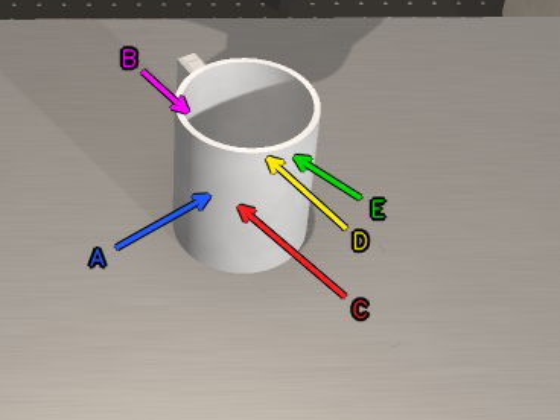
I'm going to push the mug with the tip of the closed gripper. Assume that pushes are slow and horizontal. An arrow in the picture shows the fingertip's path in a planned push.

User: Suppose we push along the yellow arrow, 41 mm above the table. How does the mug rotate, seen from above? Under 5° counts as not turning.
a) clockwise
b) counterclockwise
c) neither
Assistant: b
